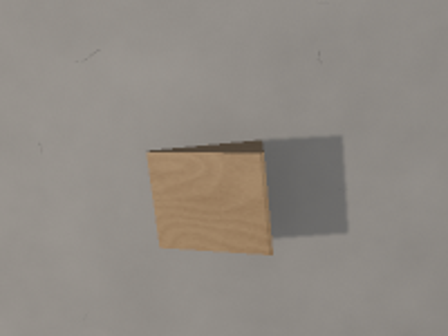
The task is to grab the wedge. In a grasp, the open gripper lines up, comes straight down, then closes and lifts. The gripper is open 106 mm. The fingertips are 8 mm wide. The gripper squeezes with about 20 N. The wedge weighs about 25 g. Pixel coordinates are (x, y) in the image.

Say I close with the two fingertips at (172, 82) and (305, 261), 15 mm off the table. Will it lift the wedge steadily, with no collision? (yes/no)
no
